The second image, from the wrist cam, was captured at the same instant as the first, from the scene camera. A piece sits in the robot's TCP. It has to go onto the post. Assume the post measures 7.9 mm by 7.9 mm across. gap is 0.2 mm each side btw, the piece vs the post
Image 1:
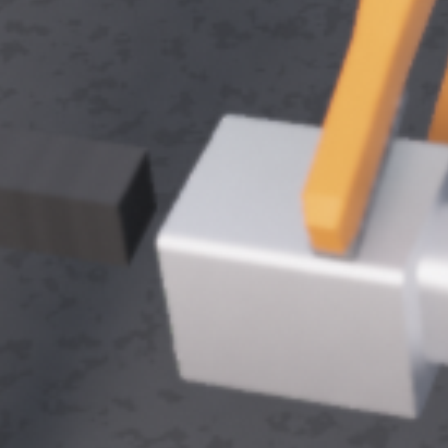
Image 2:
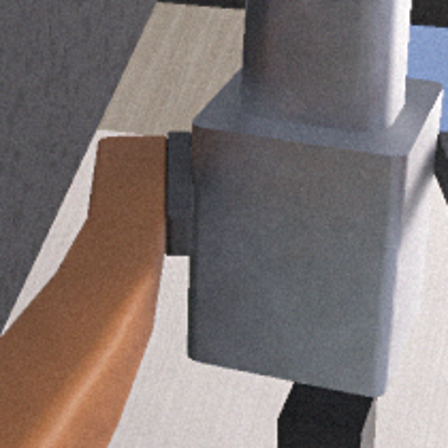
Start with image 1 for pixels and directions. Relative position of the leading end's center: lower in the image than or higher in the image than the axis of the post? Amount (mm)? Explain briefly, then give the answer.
Leading end at (203, 245), post at (137, 207)
Gap along the axis ≈ 6.7 mm
Pushed straight on, it lands at (136, 235)
Its miss has a component of 28.1 px down in the image
Scale that way ≈ 10.79 px/mm
Offset = 28.1 / 10.79 = 2.6 mm
So: Lower, 2.6 mm

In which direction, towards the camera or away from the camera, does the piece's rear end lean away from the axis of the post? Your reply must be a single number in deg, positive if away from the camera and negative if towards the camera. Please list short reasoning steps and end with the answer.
Leading end at (203, 245)
20 mm back along its center line: (408, 277)
If it were straight, that would be at (410, 277)
The difference has a component of 1.8 px towards the camera
At about 2.48 px/mm, that's 1.8 / 2.48 = 0.7 mm
Its rear end leans asin(0.7 / 20) = 2° that way, so its leading end points away from the camera
So: -2

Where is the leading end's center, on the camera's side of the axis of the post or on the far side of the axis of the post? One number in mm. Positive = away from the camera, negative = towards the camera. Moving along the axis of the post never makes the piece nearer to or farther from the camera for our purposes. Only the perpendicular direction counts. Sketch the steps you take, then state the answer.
Image 1: leading end at (203, 245), post at (137, 207)
Image 2: leading end at (307, 331), post at (328, 402)
Let g be the gap along the axis, d the offset away from image 1's camera, and s the offset downward in image 1
s ≈ 2.6 mm
In image 1 it looks 6.6 mm out along the axis: 0.94 g + 0.33 d = 6.6
In image 2 it looks -2.2 mm across the axis (right is positive): -0.84 d - 0.54 s = -2.2
Solving: g = 6.7 mm, d = 0.9 mm
So: +0.9

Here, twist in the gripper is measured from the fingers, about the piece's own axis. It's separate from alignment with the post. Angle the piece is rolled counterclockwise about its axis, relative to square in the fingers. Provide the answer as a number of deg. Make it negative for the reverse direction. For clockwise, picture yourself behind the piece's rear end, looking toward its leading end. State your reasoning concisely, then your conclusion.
Across its leading end, its midline runs from (167, 313) to (237, 181)
Square in the fingers, that would run from (173, 333) to (232, 161)
So it's rolled about 19° clockwise
So: -19
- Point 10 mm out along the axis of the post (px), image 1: (238, 222)
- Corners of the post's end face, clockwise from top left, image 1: (147, 148), (157, 209), (128, 266), (117, 205)
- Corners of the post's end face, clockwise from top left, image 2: (297, 373), (377, 386), (361, 433), (277, 418)
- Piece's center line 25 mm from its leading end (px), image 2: (323, 79)
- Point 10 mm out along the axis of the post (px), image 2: (332, 310)
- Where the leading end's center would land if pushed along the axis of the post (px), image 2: (305, 390)
